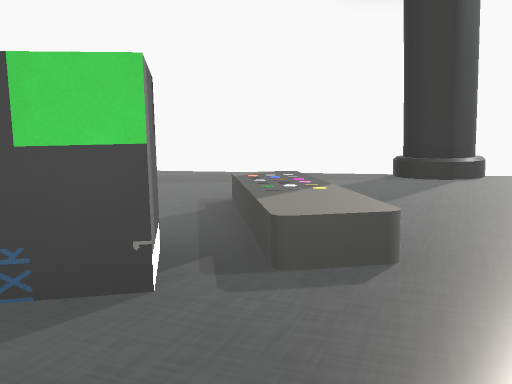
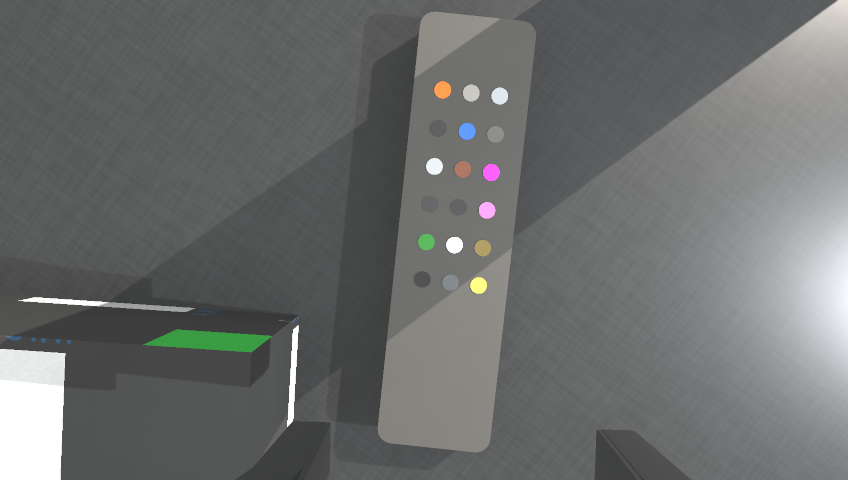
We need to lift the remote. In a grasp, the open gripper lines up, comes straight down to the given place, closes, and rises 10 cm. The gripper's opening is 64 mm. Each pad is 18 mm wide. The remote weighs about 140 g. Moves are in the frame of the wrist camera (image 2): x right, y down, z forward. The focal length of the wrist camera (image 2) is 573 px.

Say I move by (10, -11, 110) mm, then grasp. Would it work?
No

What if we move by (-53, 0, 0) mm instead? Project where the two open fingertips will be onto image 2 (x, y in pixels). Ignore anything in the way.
(110, 457) and (374, 465)

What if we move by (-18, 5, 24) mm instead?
(280, 442) and (505, 448)

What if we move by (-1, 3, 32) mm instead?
(344, 427) and (558, 433)

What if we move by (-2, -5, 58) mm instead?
(351, 378) and (537, 383)

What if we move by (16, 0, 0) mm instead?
(397, 457) and (661, 465)

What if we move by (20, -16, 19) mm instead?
(413, 372) and (645, 378)

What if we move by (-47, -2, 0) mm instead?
(137, 450) and (401, 457)
